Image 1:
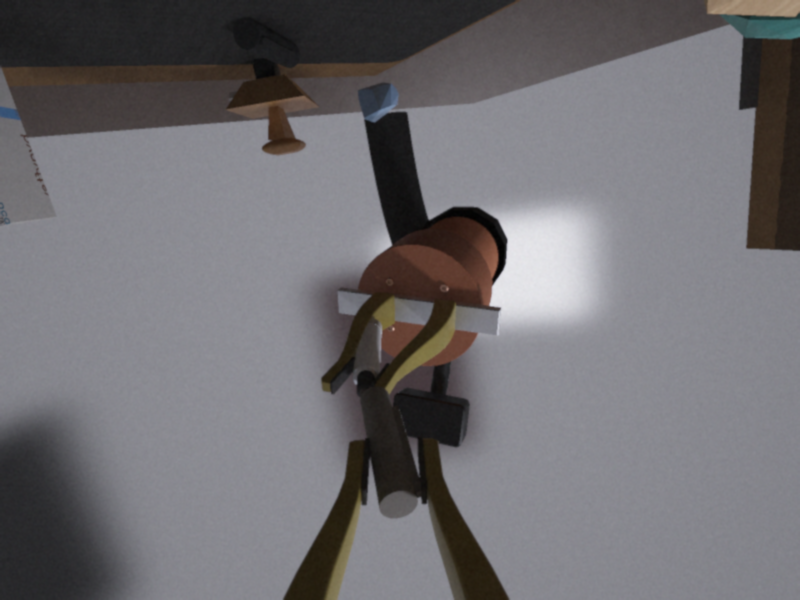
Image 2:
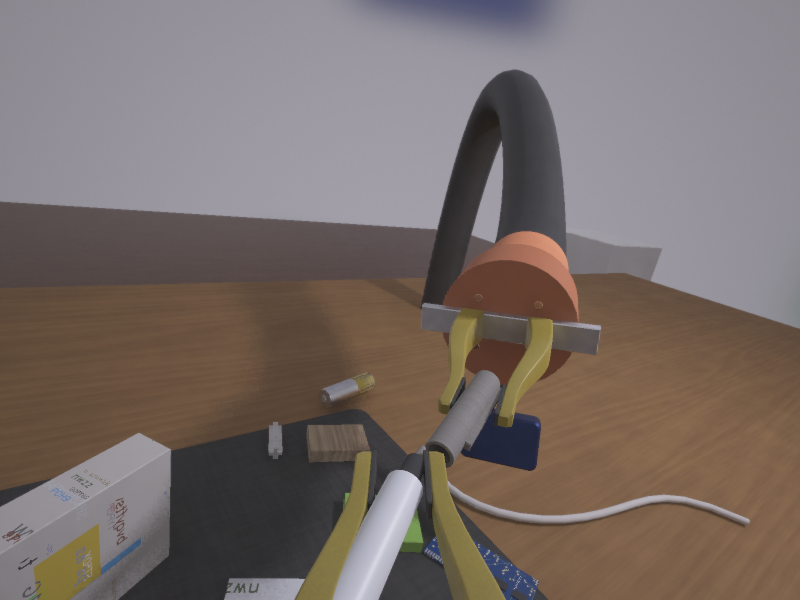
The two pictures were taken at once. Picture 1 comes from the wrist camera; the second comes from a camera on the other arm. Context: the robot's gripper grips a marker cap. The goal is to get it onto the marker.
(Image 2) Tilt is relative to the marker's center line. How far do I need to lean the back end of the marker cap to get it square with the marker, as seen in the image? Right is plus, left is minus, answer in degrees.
-8°

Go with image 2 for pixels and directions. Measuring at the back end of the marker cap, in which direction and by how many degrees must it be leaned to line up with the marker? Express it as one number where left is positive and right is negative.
+8°

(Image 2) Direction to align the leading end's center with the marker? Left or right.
left

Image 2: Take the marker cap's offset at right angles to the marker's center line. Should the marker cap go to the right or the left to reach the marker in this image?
The left

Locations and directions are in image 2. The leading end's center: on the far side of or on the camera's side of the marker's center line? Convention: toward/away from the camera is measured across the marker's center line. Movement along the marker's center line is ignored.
far side

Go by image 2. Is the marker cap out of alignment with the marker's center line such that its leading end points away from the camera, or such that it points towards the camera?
away
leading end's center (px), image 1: (374, 397)
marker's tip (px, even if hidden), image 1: (363, 401)
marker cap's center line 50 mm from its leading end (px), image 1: (398, 504)
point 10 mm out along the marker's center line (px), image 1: (362, 417)
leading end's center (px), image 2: (438, 454)
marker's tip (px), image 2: (422, 448)
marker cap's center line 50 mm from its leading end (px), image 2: (487, 381)
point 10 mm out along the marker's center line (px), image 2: (430, 431)
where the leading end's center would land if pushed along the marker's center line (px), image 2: (435, 461)
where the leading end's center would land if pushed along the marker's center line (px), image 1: (375, 392)

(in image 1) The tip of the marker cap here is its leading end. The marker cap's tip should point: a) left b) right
b

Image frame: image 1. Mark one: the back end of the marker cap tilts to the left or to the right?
right
